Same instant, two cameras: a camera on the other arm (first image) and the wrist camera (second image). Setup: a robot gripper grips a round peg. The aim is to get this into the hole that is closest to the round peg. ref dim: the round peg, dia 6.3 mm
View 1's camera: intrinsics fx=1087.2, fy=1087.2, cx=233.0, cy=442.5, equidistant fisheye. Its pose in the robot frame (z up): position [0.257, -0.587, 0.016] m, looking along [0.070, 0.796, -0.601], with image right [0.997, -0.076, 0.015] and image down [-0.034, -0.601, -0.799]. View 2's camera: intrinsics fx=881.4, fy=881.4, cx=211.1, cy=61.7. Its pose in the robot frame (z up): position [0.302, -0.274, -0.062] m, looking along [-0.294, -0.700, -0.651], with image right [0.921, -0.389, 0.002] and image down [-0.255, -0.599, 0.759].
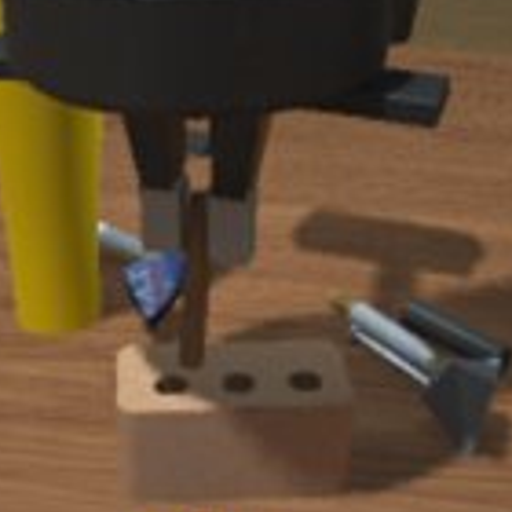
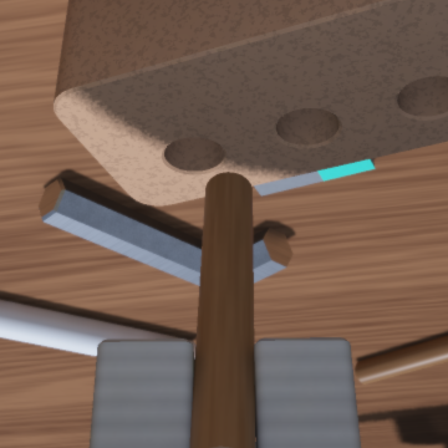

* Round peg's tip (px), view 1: (190, 367)
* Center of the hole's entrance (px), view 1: (170, 385)
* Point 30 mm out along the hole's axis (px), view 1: (168, 277)
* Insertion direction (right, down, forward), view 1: [-0.02, 0.80, 0.60]
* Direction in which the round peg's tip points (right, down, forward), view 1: [-0.08, 0.94, 0.32]
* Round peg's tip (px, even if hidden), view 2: (229, 186)
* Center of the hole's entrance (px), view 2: (194, 156)
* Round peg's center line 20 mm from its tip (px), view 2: (226, 296)
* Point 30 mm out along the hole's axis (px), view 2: (191, 368)
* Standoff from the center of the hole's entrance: 6 mm
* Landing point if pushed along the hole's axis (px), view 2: (228, 151)
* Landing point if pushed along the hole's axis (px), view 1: (190, 386)
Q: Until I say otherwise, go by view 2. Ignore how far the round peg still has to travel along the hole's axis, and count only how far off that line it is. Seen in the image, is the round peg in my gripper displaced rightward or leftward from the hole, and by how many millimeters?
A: Rightward, 5 mm
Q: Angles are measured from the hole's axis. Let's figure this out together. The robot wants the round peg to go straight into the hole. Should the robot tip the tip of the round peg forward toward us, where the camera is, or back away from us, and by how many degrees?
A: Forward toward us, 19 degrees.
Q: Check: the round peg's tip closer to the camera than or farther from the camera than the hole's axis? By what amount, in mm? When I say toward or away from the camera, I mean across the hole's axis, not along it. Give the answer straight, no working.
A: 1 mm closer
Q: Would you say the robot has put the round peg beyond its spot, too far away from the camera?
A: No
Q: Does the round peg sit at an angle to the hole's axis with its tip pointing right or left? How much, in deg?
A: 2° right
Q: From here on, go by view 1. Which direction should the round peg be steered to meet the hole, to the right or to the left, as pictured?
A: It should be steered to the left.
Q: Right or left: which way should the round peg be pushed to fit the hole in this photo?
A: It should be pushed to the left.
